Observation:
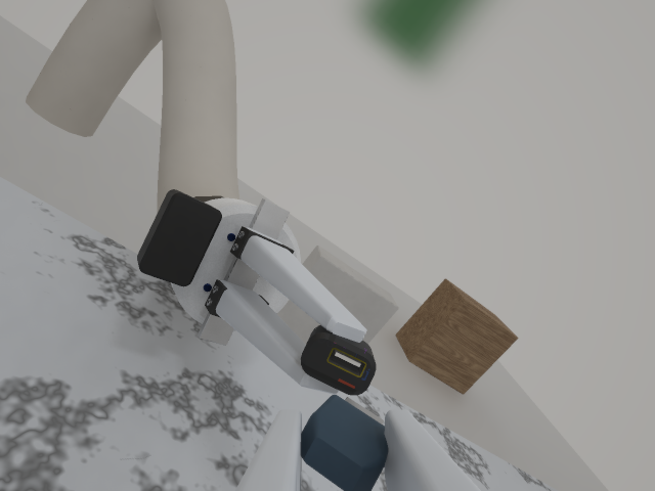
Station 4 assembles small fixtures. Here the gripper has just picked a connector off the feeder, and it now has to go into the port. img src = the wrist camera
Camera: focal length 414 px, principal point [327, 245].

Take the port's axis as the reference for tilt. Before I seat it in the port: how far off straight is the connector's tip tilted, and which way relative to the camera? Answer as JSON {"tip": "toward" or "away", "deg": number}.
{"tip": "away", "deg": 6.4}

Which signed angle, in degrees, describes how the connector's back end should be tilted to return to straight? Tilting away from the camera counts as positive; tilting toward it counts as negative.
+6.4°

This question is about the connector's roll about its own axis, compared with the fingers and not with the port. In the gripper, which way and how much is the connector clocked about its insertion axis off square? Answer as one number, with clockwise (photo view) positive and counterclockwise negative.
29.0°

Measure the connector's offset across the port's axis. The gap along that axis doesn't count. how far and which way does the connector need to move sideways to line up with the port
3.5 mm left

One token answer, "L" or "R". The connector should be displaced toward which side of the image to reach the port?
L

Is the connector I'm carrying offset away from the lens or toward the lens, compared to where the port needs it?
It's offset away from the lens.

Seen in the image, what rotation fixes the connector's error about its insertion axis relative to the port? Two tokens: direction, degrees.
anticlockwise 3.2

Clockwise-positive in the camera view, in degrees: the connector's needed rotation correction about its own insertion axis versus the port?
-3.2°

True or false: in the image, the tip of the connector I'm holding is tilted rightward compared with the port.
True

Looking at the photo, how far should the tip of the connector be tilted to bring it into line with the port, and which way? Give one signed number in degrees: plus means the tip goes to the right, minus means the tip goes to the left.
-10.9°

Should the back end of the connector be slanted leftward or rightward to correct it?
It should be slanted rightward.
